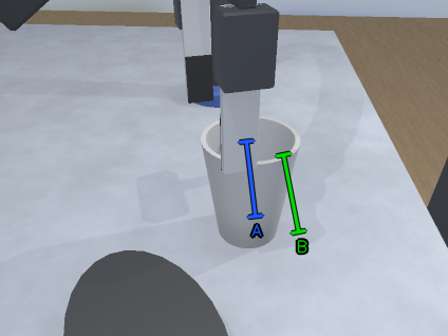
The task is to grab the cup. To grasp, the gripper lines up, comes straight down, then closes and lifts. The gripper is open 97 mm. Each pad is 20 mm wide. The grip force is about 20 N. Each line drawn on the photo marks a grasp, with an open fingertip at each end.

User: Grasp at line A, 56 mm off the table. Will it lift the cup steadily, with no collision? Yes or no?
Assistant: Yes
